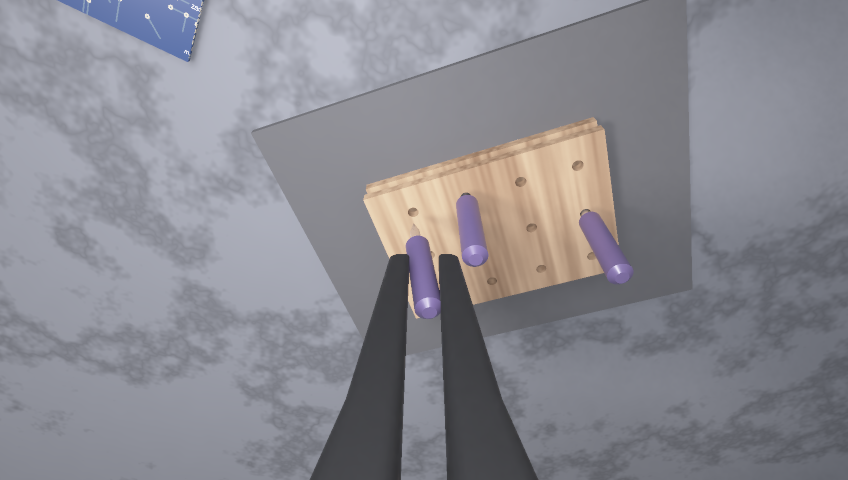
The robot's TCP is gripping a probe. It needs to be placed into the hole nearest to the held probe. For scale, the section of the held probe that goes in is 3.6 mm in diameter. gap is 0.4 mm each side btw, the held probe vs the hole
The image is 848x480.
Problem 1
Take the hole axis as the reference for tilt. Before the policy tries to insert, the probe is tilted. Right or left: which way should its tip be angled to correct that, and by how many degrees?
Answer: Right, 6.3 degrees
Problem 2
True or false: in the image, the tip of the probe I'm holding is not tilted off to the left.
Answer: False
